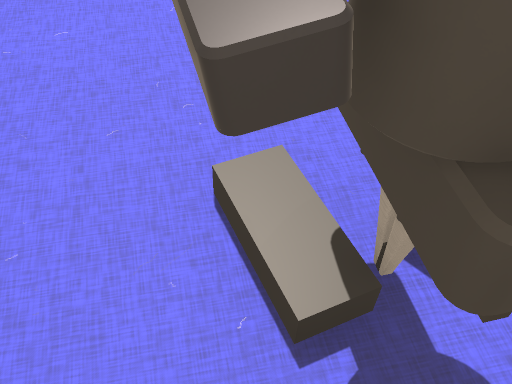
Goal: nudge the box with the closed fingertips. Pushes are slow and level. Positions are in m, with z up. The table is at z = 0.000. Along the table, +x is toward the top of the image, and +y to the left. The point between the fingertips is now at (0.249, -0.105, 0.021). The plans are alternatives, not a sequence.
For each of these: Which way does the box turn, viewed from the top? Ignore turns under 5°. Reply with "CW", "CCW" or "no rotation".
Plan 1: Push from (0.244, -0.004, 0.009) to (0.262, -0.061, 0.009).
CCW
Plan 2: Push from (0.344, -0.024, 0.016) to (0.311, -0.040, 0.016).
no rotation
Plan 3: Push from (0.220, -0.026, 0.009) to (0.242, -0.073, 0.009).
CCW
